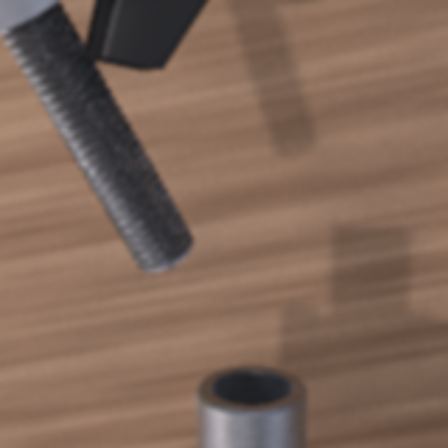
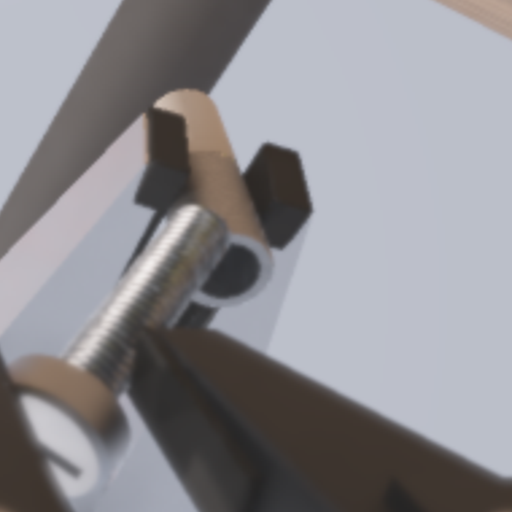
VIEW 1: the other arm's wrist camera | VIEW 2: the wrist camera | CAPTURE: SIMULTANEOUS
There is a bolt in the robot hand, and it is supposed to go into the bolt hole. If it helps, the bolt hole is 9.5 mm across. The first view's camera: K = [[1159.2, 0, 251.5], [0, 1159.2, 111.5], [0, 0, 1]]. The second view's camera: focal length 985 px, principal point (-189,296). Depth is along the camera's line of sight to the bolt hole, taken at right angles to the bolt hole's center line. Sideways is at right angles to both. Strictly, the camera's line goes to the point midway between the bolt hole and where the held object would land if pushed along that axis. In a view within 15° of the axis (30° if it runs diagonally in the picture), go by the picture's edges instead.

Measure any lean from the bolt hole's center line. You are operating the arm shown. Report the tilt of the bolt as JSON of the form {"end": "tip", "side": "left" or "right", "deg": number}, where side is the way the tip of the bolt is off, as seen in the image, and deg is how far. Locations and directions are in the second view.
{"end": "tip", "side": "right", "deg": 29}
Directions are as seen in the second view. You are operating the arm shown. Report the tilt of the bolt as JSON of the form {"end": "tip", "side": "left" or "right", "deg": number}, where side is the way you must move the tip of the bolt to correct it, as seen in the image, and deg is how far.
{"end": "tip", "side": "left", "deg": 29}
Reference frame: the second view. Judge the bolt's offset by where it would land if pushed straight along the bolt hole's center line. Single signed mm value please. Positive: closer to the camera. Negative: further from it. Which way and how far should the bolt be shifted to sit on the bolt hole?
-15.1
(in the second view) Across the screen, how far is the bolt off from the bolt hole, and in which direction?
1.5 mm to the left
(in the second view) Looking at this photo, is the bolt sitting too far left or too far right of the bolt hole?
It's sitting too far left.
